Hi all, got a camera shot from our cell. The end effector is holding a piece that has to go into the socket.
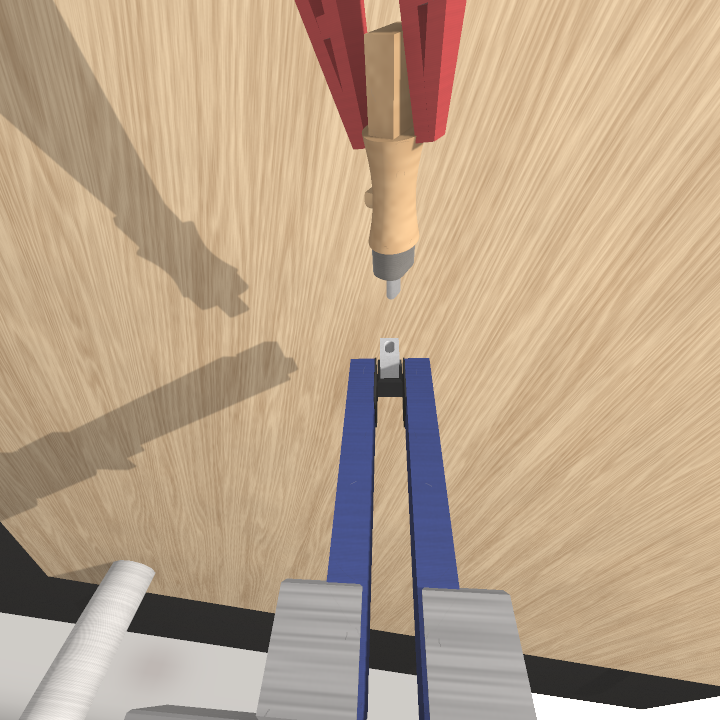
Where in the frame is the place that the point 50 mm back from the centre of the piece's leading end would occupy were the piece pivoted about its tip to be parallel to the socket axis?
[393, 118]
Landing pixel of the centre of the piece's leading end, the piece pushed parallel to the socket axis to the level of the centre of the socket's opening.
[393, 346]
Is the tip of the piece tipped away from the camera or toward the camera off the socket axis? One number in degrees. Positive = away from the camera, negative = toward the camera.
10
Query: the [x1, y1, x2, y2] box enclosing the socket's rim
[384, 341, 394, 352]
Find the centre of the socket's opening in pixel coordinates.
[389, 346]
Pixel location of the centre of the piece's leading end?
[393, 293]
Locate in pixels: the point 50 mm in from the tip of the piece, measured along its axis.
[394, 127]
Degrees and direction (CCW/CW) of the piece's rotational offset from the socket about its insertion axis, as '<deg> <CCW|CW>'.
31 CW
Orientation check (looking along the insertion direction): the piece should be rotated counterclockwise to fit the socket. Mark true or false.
True
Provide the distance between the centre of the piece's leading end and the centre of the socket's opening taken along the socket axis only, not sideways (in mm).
24.3 mm
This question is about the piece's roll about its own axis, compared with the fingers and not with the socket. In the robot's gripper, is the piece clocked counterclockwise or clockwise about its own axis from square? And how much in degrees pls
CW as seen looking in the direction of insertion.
0°
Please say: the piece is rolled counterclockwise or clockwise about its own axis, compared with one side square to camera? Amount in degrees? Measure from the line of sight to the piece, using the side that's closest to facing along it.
Clockwise, 30°
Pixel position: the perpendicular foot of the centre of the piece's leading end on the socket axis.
[388, 294]
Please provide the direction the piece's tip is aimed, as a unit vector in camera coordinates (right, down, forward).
[0.08, 0.61, 0.79]
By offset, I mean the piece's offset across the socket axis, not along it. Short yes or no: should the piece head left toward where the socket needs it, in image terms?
Yes
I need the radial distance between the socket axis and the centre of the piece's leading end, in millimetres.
1.6 mm
